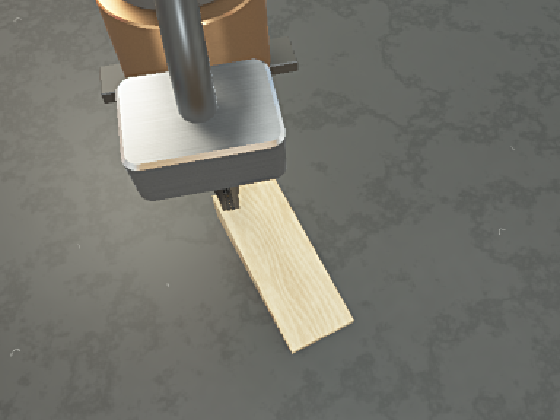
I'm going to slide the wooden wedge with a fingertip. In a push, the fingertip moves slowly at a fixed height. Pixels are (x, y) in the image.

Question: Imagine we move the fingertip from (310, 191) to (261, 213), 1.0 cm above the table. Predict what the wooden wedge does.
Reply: It slides, and turns counterclockwise by about 20° (seen from above).

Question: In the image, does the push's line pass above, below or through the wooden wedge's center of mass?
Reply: Above it
